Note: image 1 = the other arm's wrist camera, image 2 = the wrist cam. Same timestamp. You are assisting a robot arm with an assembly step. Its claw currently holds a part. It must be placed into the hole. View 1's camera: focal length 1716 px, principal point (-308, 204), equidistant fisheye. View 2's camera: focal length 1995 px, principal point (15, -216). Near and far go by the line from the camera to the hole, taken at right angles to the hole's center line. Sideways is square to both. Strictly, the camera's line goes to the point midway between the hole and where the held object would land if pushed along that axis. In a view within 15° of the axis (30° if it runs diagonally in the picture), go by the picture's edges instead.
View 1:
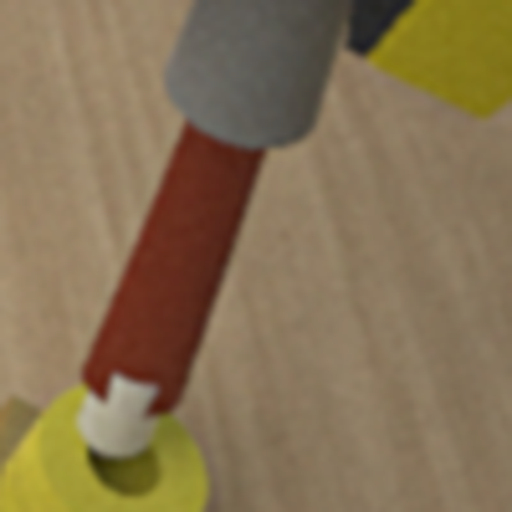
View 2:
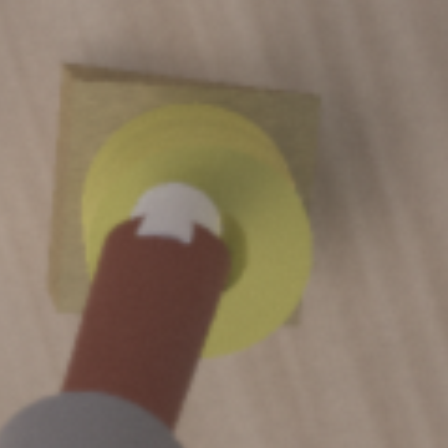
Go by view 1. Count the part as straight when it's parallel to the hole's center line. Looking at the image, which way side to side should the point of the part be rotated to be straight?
Left
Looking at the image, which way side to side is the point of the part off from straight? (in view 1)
Right
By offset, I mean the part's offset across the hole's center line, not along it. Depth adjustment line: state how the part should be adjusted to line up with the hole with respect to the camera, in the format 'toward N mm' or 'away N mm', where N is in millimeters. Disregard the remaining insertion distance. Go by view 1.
toward 1 mm
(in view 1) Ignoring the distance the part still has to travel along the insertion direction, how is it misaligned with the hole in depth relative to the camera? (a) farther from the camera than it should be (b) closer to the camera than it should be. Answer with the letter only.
a
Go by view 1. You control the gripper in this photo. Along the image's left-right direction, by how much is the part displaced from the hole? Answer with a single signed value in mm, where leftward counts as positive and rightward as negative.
+2 mm
